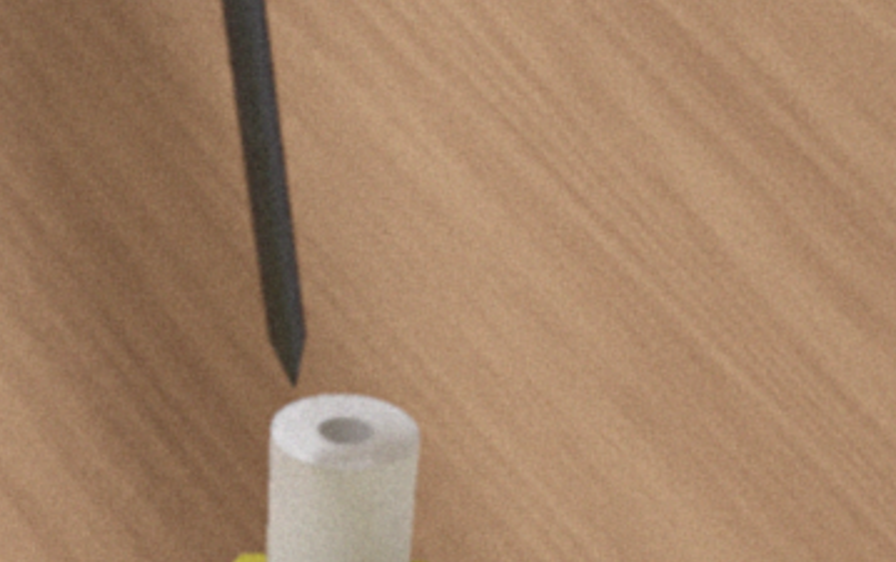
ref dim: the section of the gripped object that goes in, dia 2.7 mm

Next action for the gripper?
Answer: Swing the gripped object's back end 8 degrees to the right and 4 degrees away from the viewer, pivoting on its tip. Move the gripped object 4 mm to the right and 6 mm away from the viewer. Then guide it straight in.

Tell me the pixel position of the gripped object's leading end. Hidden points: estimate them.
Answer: (294, 386)

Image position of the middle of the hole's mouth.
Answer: (345, 430)

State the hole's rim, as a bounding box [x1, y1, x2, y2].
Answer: [317, 416, 373, 445]

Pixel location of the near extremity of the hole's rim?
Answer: (345, 445)

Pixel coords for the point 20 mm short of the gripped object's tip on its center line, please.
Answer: (258, 114)

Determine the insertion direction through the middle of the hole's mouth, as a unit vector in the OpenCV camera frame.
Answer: [-0.02, 0.90, 0.43]

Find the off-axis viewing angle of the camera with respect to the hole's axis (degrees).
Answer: 60 degrees

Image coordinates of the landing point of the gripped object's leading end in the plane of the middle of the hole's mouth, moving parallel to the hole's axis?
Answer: (291, 467)
